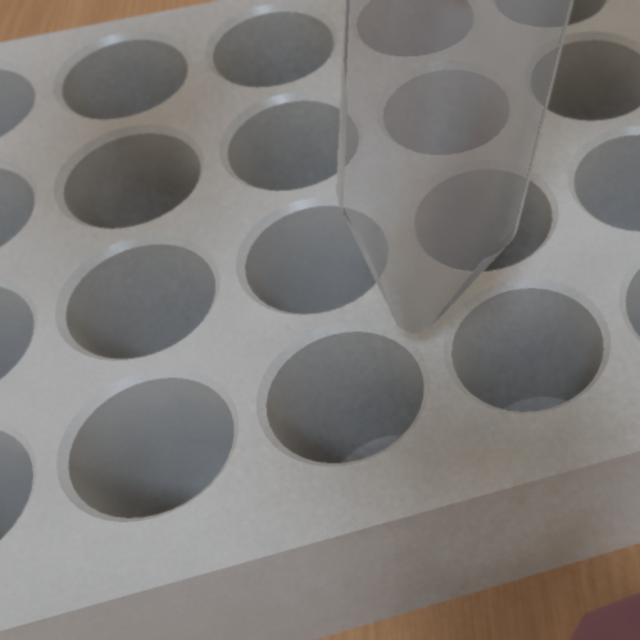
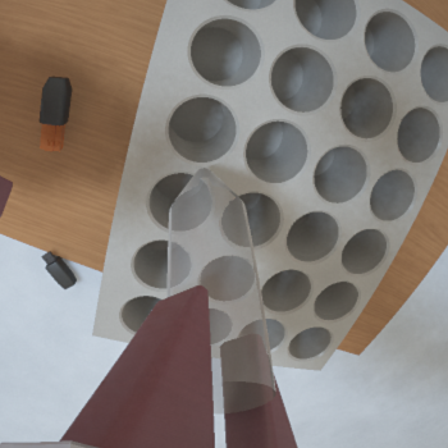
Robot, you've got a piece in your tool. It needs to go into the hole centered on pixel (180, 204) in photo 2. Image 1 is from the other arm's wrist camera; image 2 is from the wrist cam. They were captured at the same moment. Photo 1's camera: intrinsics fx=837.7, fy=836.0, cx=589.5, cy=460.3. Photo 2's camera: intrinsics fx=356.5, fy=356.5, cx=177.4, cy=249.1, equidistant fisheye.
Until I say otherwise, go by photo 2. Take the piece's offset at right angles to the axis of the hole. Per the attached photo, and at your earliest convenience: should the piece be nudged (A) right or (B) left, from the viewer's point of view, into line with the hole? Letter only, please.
B
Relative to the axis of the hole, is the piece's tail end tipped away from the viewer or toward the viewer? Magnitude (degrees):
18° away
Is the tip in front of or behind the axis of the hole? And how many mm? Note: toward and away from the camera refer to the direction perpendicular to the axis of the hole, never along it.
15.7 mm in front
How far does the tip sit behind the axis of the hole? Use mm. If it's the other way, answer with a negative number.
-15.7
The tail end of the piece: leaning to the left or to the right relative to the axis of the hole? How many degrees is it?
4° left
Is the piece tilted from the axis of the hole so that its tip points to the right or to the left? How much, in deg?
4° right
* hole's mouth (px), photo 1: x=527, y=343
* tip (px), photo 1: x=414, y=318
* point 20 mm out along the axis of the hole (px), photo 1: x=518, y=272
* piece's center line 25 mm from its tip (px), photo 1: x=430, y=205
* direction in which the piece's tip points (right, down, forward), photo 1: [-0.26, 0.59, 0.76]
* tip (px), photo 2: x=204, y=174
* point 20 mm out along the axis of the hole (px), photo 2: x=182, y=223
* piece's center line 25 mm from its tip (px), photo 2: x=207, y=215
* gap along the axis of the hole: 9.6 mm
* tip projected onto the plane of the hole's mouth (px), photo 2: x=202, y=168
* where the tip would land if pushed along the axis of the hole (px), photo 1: x=423, y=350
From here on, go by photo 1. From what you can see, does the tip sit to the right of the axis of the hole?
no
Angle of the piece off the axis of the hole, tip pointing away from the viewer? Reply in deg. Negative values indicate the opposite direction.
-5
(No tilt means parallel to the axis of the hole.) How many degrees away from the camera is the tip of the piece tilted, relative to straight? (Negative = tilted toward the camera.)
-5°
